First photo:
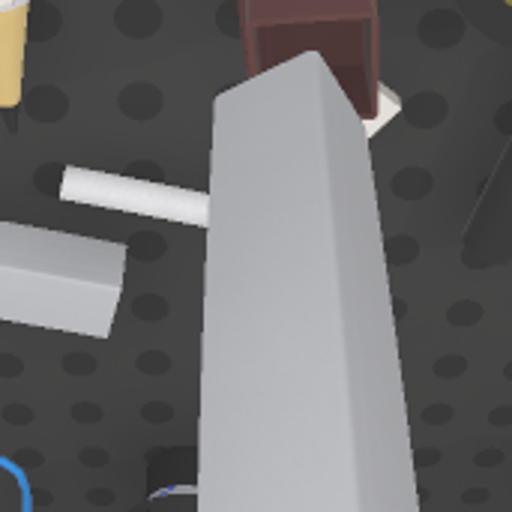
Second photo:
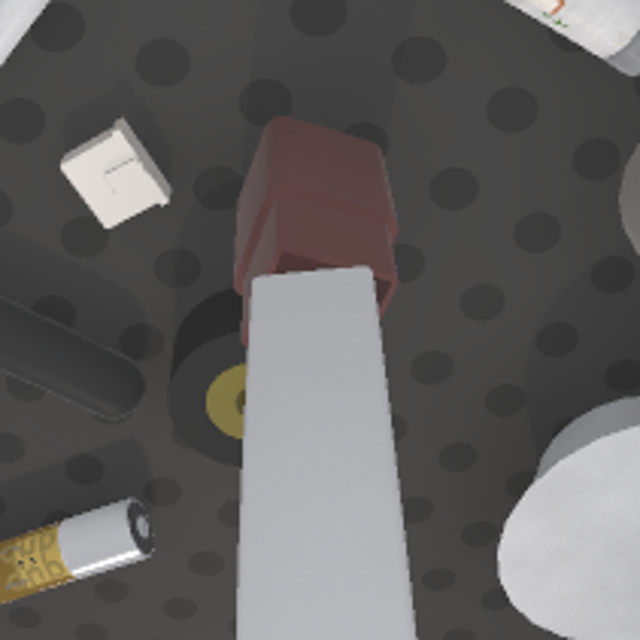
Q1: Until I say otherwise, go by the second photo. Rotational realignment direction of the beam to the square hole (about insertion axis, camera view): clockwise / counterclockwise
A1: clockwise
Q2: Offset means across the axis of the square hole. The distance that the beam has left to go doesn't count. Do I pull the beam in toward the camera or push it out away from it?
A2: Push it out away from the camera, 5.3 mm.
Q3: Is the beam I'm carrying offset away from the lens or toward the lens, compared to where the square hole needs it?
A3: It's offset toward the lens.
